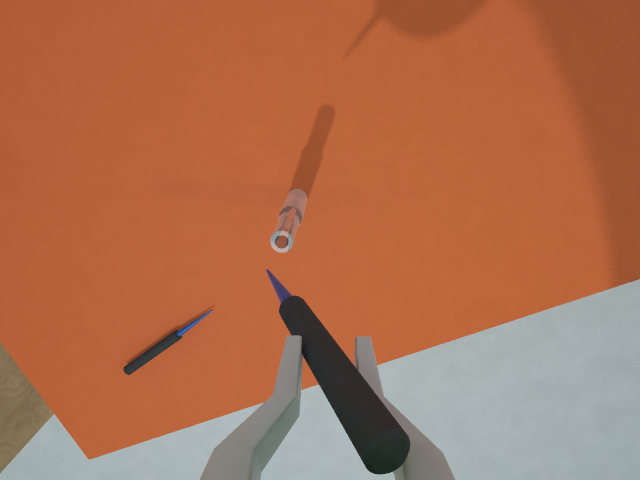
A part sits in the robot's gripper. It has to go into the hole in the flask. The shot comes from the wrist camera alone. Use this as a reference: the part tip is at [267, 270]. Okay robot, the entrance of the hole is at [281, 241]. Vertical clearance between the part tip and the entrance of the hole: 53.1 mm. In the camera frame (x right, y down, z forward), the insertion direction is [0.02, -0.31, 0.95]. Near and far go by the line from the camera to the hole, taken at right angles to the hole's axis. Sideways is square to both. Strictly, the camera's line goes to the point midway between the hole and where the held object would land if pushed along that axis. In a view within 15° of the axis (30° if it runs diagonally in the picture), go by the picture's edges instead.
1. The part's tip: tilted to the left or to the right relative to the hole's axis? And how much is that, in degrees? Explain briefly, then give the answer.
Tip at [267, 270]
50 mm back along its center line: [296, 315]
If it were straight, that would be at [245, 327]
The difference has a component of 43.9 px to the right
At about 2.95 px/mm, that's 43.9 / 2.95 = 14.9 mm
Its rear end leans asin(14.9 / 50) = 17° that way, so its tip points to the left
=> 17° left
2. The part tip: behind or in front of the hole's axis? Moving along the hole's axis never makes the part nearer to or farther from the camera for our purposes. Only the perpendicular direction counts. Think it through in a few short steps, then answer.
Tip at [267, 270], hole at [281, 241]
Gap along the axis ≈ 53.1 mm
Pushed straight in, it lands at [281, 235]
Its miss has a component of 6.0 px toward the viewer
Scale that way ≈ 1.61 px/mm
Offset = 6.0 / 1.61 = 3.7 mm
=> in front
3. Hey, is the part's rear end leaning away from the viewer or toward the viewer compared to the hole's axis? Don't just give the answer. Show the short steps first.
Tip at [267, 270]
50 mm back along its center line: [296, 315]
If it were straight, that would be at [245, 327]
The difference has a component of 24.2 px toward the viewer
At about 2.6 px/mm, that's 24.2 / 2.6 = 9.3 mm
Its rear end leans asin(9.3 / 50) = 11° that way, so its tip points away from the viewer
=> toward
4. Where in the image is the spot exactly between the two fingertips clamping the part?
[328, 348]
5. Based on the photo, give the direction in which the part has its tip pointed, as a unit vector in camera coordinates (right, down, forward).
[-0.32, -0.23, 0.92]
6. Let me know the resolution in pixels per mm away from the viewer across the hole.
1.6
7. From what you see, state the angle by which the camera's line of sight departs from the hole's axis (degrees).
20
